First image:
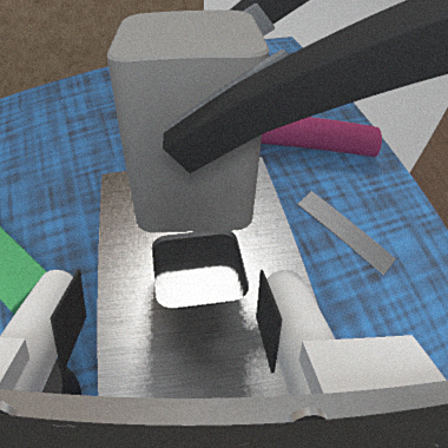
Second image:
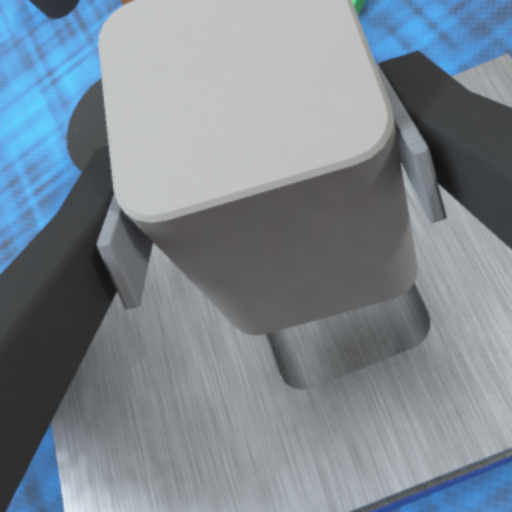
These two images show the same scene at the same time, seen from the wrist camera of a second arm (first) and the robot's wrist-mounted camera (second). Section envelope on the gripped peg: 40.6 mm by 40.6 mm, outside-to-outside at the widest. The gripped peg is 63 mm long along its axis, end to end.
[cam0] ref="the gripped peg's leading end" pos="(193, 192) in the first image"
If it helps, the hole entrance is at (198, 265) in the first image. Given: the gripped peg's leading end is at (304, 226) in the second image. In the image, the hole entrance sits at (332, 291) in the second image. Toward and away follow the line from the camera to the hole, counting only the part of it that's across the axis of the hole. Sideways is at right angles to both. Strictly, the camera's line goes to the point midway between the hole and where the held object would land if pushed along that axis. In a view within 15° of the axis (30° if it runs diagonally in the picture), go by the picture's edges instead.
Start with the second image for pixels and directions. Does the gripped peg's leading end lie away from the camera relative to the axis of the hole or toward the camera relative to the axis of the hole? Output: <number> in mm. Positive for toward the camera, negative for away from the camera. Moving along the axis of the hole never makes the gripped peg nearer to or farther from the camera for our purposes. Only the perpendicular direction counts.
-0.9
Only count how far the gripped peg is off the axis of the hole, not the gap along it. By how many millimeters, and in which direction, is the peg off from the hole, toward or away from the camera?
0.9 mm away from the camera
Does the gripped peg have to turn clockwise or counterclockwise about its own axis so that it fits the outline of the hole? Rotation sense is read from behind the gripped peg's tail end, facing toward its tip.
counterclockwise
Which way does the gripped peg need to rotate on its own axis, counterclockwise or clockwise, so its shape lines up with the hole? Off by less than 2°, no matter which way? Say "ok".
counterclockwise
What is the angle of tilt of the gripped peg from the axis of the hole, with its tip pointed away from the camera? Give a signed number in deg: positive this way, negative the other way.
0
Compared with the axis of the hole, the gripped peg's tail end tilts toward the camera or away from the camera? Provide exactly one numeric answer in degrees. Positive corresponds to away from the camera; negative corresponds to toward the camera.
0
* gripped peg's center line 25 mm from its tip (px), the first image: (191, 136)
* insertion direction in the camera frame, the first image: [0.04, 0.60, 0.80]
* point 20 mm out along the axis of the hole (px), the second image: (320, 266)
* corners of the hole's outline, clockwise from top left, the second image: (237, 251), (373, 195), (440, 336), (286, 398)
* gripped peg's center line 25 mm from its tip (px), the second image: (281, 177)
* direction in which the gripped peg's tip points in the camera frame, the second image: [0.25, 0.53, 0.81]
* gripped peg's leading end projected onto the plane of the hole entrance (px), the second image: (333, 287)
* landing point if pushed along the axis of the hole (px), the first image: (196, 264)
